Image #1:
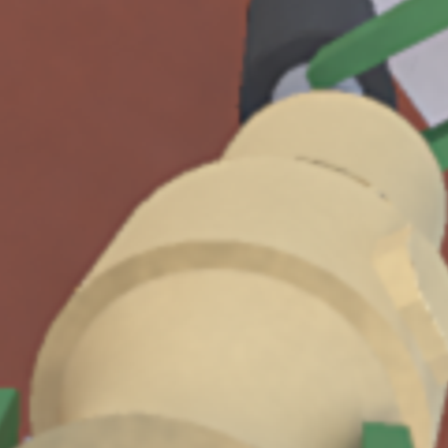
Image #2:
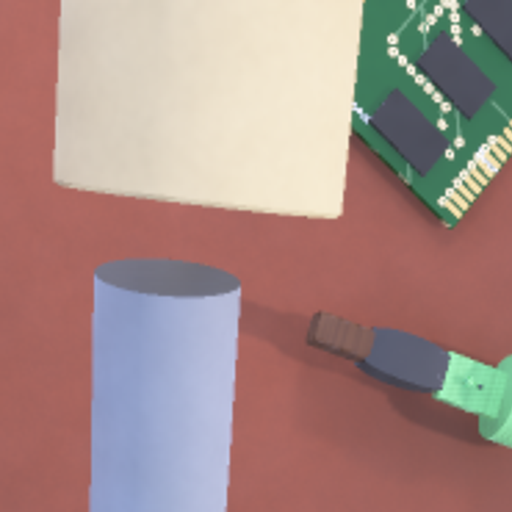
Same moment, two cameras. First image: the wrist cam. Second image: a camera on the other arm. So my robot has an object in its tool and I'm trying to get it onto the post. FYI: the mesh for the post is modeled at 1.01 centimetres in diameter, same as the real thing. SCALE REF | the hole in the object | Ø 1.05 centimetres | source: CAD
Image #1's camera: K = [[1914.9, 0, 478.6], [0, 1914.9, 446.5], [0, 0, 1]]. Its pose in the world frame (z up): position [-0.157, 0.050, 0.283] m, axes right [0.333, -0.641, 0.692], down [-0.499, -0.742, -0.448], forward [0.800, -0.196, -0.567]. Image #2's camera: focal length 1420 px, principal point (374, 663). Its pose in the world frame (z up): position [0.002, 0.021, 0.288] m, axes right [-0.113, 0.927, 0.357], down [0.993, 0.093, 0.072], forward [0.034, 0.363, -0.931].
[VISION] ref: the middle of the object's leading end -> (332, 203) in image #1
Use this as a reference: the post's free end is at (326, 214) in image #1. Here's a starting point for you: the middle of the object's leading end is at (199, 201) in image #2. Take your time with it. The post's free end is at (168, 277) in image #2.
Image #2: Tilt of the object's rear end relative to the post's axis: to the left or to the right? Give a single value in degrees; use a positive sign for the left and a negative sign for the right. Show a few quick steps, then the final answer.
Leading end at (199, 201)
10 mm back along its center line: (210, 40)
If it were straight, that would be at (207, 39)
The difference has a component of 4.0 px to the right
At about 15.75 px/mm, that's 4.0 / 15.75 = 0.3 mm
Its rear end leans asin(0.3 / 10) = 2° that way, so its leading end points to the left
So: -2

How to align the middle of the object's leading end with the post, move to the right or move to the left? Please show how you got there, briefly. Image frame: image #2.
Leading end at (199, 201), post at (168, 277)
Gap along the axis ≈ 5.6 mm
Pushed straight on, it lands at (194, 285)
Its miss has a component of 27.3 px to the right
Scale that way ≈ 14.6 px/mm
Offset = 27.3 / 14.6 = 1.9 mm
So: left

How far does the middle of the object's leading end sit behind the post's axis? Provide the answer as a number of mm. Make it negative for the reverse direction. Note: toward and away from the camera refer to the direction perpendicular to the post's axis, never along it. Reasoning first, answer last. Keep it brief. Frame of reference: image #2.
Image #2: leading end at (199, 201), post at (168, 277)
Image #1: leading end at (332, 203), post at (326, 214)
Let g be the gap along the axis, d the offset away from image #2's camera, and s the offset to the right in image #2
s ≈ 1.9 mm
In image #2 it looks 5.1 mm out along the axis: 0.97 g + 0.25 d = 5.1
In image #1 it looks 0.6 mm across the axis (right is positive): -0.89 d - 0.46 s = 0.6
Solving: g = 5.7 mm, d = -1.7 mm
So: -1.7

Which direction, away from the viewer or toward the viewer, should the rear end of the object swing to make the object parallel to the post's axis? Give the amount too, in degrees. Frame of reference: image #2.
10° toward
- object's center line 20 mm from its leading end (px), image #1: (294, 288)
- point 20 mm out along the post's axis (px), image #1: (331, 281)
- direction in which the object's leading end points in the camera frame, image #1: [0.07, -0.43, 0.90]
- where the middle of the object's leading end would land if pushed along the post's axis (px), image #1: (330, 186)
